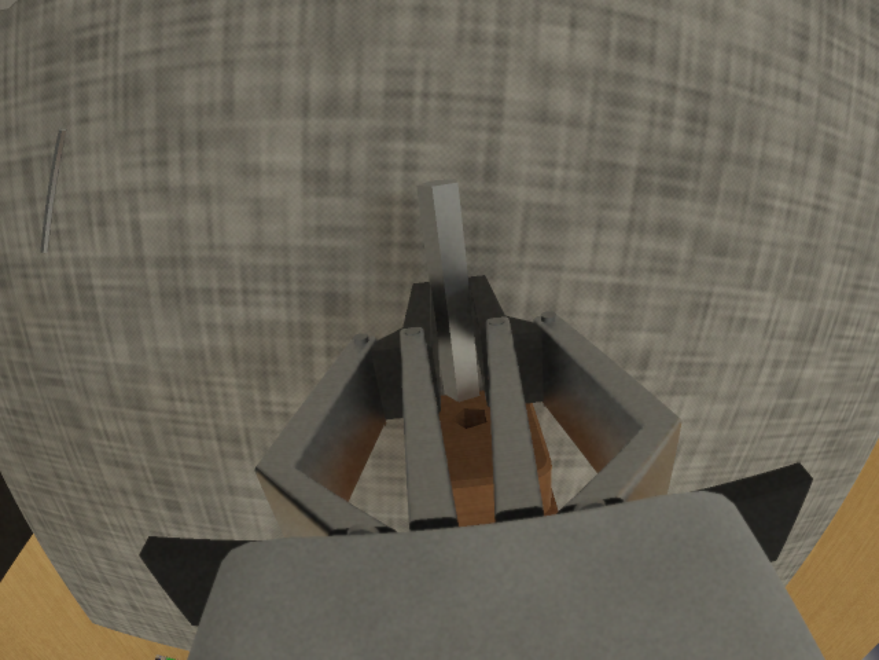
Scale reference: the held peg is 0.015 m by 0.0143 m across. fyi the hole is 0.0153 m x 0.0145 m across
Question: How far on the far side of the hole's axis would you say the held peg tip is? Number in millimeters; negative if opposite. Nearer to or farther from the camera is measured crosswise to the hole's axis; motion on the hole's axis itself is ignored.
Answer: 1

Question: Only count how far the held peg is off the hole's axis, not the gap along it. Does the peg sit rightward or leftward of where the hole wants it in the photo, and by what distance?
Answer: Leftward, 2 mm

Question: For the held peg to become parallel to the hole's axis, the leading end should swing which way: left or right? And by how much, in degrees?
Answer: 0°
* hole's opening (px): [470, 417]
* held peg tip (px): [463, 391]
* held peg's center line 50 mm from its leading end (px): [450, 277]
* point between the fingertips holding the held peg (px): [452, 308]
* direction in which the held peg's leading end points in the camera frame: [0.12, 0.90, 0.42]
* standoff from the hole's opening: 13 mm
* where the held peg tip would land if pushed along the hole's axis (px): [466, 416]
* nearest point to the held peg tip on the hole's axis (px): [467, 392]
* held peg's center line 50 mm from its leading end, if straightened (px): [450, 277]
